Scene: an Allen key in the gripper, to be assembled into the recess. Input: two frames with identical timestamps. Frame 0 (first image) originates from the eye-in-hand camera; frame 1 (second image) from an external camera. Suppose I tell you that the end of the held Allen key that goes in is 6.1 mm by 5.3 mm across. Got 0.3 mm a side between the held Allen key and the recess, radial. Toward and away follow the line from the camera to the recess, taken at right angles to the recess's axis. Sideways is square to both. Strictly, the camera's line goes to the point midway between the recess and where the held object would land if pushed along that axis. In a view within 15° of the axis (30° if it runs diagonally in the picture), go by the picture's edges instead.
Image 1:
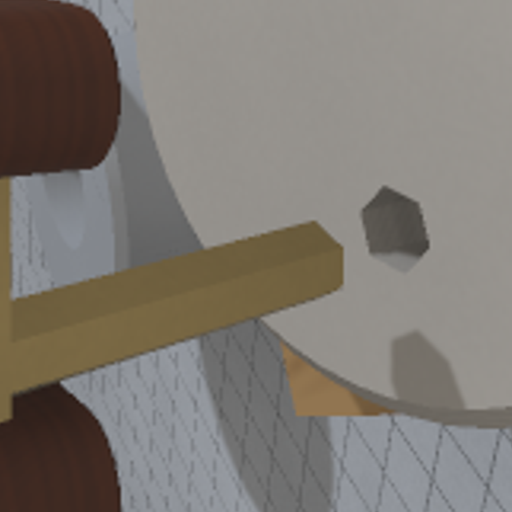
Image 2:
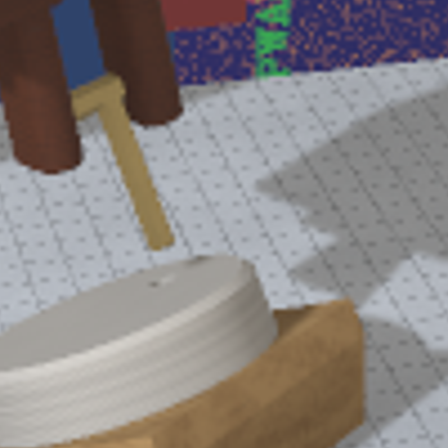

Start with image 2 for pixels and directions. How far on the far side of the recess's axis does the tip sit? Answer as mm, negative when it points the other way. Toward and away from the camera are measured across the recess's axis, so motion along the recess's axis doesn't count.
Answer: -1

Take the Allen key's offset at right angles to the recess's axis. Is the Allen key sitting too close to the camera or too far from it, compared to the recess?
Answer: Too close

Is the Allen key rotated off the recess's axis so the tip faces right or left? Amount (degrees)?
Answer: 0.2° right
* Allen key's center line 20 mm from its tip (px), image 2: (127, 153)
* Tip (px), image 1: (318, 259)
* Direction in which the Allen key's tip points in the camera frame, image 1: [0.76, -0.03, 0.65]
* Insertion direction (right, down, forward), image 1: [0.76, -0.03, 0.65]
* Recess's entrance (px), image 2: (163, 280)
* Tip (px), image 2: (163, 246)
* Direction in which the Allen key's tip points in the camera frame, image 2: [0.36, 0.93, 0.06]
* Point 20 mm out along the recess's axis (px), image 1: (215, 280)
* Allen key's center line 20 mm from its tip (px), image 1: (124, 315)
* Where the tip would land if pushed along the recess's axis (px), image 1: (372, 243)

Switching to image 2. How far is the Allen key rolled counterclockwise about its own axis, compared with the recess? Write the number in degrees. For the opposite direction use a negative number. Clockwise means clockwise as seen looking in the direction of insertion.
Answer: -17.4

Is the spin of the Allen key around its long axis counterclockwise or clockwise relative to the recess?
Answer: Clockwise
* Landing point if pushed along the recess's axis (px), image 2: (175, 277)
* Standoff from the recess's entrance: 7 mm

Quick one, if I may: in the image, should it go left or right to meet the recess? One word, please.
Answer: left

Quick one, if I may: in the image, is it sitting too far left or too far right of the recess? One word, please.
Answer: right
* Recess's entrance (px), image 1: (394, 229)
